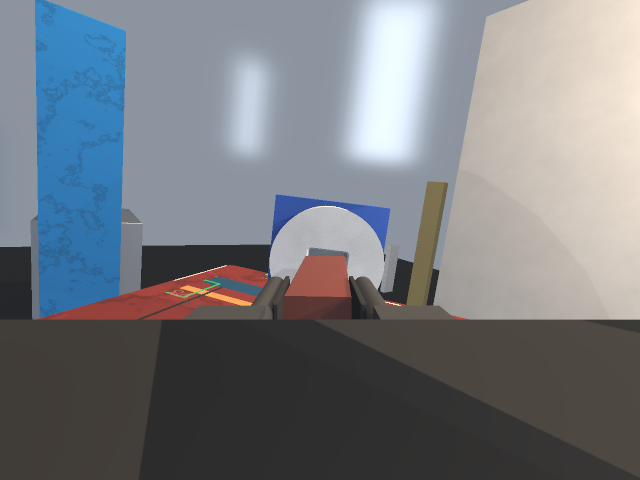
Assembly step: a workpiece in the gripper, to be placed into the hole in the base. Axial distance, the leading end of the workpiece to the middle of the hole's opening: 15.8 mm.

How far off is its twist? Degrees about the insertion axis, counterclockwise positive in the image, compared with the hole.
+7
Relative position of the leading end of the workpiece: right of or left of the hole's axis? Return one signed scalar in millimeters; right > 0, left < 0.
-1.3
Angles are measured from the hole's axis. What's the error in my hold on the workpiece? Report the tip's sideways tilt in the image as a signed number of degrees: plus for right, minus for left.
3°
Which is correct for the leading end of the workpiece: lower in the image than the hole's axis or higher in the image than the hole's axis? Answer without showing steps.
Higher
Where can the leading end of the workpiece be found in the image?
(325, 267)
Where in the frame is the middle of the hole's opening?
(326, 262)
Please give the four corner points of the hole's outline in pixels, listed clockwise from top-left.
(308, 248), (347, 253), (344, 276), (306, 272)
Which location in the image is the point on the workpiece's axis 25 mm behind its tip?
(322, 280)
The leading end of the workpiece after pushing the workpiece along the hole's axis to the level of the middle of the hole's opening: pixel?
(324, 261)
